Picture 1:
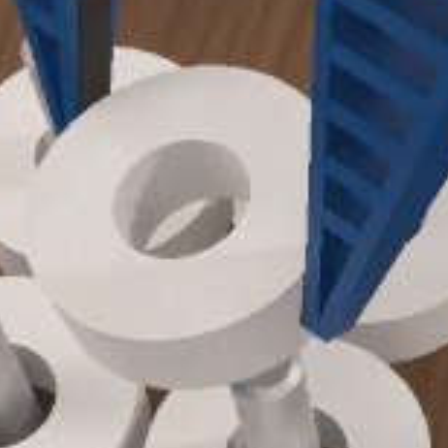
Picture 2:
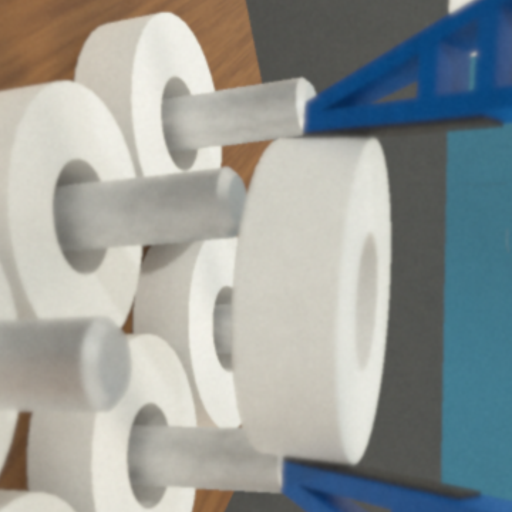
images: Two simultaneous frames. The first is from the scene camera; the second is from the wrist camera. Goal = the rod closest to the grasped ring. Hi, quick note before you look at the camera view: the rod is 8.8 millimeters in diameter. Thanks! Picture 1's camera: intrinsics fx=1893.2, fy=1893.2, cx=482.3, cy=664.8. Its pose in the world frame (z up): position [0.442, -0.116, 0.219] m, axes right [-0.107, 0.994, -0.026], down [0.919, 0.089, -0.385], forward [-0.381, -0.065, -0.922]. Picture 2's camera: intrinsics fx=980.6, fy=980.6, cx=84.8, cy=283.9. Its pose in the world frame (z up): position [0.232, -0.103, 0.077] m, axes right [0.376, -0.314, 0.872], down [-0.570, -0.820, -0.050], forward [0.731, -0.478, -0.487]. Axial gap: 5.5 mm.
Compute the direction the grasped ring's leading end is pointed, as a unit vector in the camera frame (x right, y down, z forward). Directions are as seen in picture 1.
[0.16, 0.39, 0.91]
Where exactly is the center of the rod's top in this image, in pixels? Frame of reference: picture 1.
[263, 363]
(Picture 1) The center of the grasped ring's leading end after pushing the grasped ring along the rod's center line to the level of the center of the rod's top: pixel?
[216, 282]
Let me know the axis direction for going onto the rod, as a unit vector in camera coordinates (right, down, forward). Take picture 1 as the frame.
[0.03, 0.39, 0.92]
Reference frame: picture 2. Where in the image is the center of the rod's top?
[238, 201]
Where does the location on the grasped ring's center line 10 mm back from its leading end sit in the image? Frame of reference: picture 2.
[363, 301]
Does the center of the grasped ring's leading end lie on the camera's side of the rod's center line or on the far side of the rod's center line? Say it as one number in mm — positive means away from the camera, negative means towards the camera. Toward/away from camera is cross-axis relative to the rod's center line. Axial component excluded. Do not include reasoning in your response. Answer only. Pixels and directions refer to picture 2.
-5.1
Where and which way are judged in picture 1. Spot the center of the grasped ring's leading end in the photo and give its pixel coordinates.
[209, 254]
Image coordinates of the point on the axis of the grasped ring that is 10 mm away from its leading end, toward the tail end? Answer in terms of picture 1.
[182, 200]
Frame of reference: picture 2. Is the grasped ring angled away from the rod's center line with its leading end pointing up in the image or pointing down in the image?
up
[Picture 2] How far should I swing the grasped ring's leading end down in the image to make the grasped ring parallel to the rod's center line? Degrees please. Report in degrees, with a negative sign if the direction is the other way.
6
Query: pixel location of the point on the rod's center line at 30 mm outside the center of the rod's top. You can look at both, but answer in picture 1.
[222, 201]
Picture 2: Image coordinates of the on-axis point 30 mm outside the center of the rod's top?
[503, 176]
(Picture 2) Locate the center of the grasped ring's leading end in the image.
[274, 295]
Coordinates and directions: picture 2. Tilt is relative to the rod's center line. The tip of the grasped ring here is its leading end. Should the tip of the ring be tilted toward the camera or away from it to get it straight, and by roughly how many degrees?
Away from the camera, 4°
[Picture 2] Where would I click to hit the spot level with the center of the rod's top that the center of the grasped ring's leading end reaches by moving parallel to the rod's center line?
[229, 297]
